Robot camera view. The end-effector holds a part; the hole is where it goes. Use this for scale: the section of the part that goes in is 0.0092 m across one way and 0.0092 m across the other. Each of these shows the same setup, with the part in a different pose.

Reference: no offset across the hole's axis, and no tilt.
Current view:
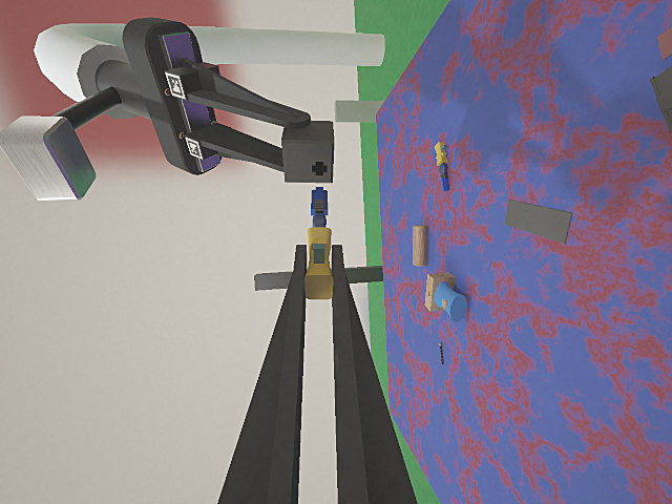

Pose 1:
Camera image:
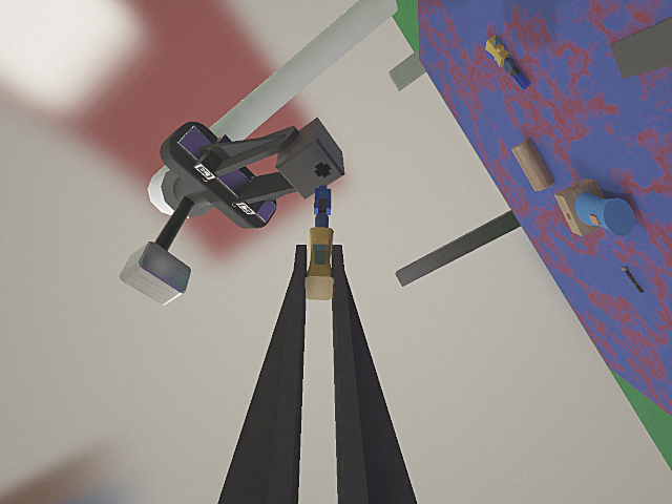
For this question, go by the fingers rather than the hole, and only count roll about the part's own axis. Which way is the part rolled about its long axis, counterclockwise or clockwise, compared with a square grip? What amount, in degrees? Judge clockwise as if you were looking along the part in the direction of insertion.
clockwise, 1 degree
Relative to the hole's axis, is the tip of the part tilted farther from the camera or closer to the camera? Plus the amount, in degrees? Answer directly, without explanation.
closer, 1 degree
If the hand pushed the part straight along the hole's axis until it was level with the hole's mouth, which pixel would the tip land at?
[323, 174]

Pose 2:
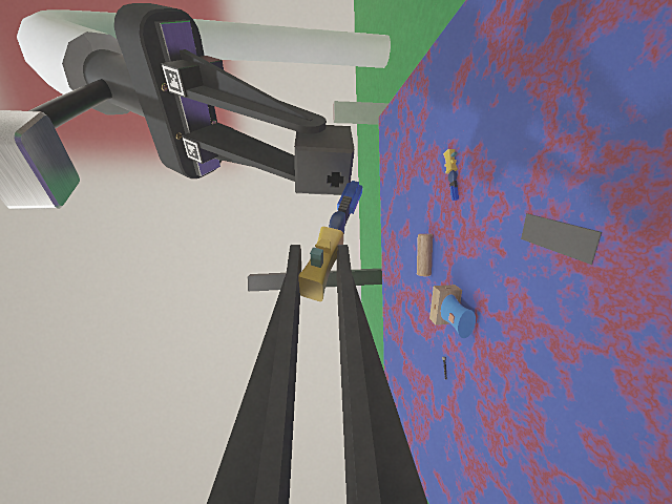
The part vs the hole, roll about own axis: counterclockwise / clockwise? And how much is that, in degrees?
counterclockwise, 2 degrees
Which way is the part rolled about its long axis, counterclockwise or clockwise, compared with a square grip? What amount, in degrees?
counterclockwise, 1 degree
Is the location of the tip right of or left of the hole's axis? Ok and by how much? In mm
right, 10.8 mm
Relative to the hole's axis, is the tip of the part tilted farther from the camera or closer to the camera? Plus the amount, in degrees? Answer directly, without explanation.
closer, 5 degrees
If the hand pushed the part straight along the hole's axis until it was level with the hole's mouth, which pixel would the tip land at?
[354, 180]

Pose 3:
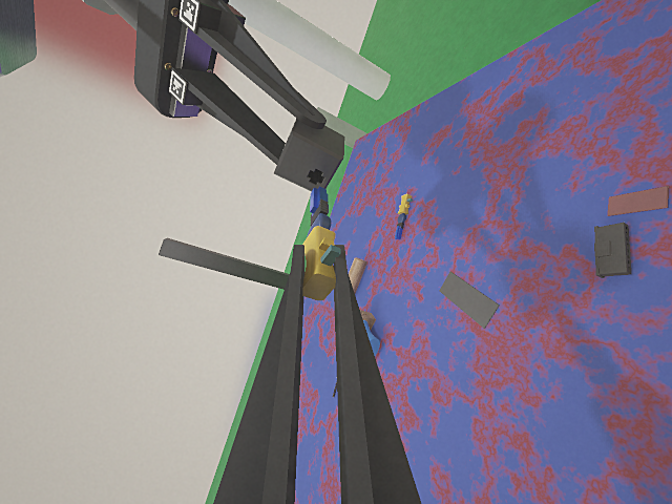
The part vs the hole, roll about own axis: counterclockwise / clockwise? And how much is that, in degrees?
clockwise, 2 degrees
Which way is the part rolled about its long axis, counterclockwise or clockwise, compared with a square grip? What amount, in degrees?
clockwise, 27 degrees
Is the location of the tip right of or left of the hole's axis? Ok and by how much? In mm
right, 3.3 mm
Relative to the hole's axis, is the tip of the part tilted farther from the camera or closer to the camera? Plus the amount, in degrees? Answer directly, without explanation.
closer, 1 degree
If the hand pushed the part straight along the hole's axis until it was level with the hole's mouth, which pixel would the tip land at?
[320, 183]

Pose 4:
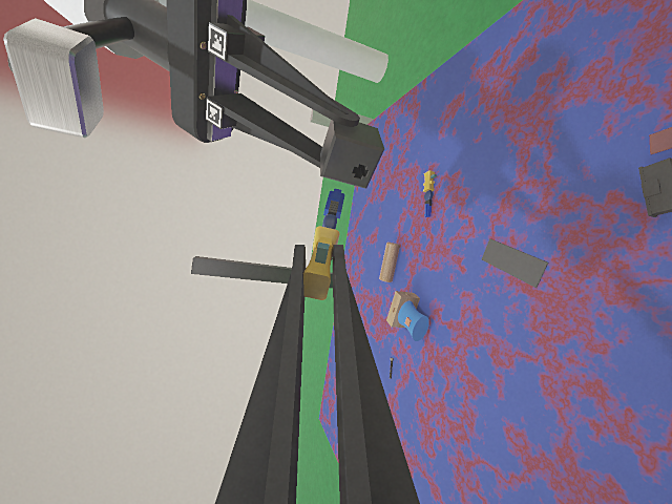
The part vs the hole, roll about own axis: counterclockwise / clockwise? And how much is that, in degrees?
counterclockwise, 8 degrees
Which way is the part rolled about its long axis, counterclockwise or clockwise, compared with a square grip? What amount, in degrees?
clockwise, 7 degrees
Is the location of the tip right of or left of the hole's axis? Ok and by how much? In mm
left, 16.0 mm
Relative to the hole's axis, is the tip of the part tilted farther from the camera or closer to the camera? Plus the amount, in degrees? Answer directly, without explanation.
farther, 3 degrees
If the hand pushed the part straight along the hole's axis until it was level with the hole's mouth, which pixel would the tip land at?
[335, 174]

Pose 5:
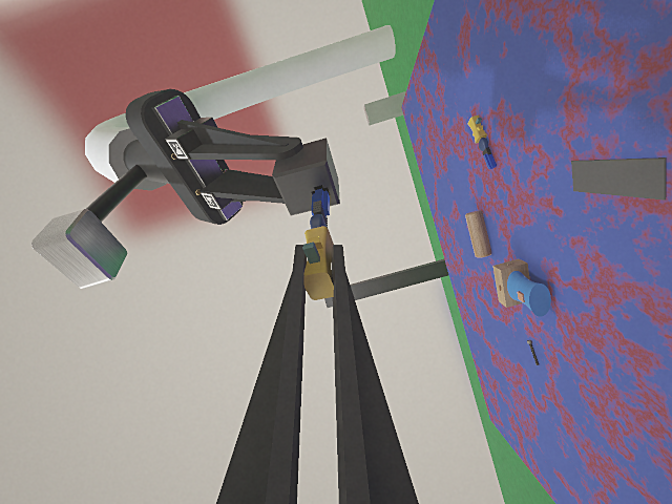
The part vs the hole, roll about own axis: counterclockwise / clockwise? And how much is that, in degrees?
0 degrees
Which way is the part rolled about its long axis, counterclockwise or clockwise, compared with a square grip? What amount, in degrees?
counterclockwise, 17 degrees
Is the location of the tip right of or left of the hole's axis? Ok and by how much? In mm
right, 0.1 mm
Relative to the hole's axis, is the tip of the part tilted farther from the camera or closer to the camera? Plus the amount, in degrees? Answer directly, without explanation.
0 degrees
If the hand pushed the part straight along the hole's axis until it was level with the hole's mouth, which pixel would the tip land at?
[320, 193]

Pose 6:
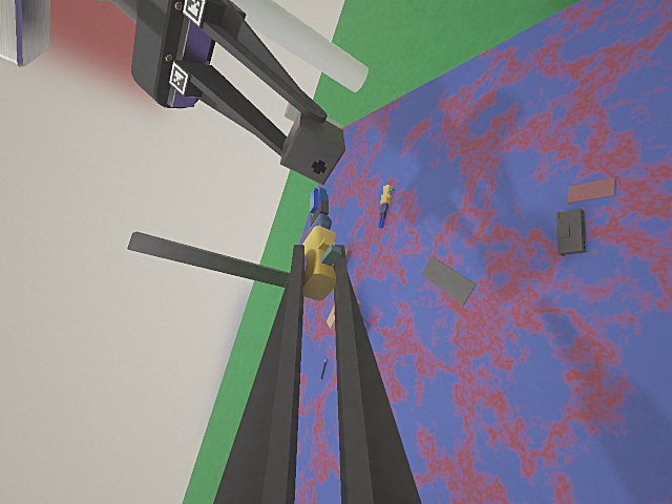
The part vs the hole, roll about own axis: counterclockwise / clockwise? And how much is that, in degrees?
0 degrees
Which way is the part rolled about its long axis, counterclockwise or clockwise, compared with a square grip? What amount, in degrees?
clockwise, 28 degrees
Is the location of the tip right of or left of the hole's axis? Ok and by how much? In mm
0.0 mm
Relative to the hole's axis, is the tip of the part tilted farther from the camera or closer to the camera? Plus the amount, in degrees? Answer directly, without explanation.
0 degrees
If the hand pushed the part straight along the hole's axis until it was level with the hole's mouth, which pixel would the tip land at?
[319, 167]

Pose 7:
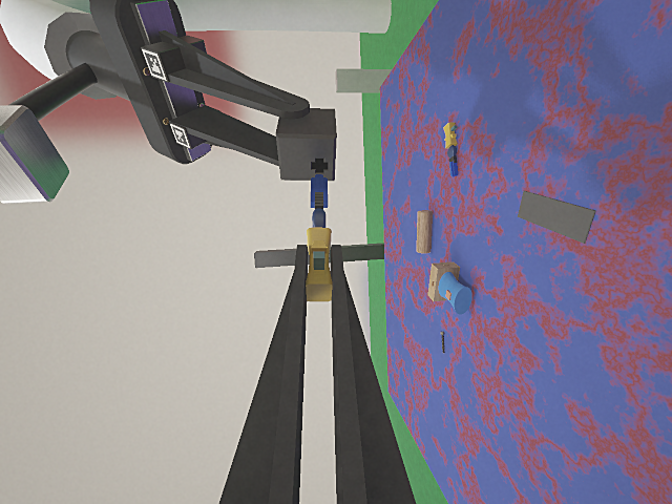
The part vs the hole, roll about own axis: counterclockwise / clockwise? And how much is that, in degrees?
0 degrees
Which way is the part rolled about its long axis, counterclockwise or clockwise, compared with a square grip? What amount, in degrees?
0 degrees
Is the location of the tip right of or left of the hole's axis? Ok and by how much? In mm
left, 0.3 mm
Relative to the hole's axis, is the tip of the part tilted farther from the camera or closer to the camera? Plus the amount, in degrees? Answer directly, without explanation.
closer, 5 degrees
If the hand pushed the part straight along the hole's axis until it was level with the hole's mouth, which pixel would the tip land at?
[319, 170]
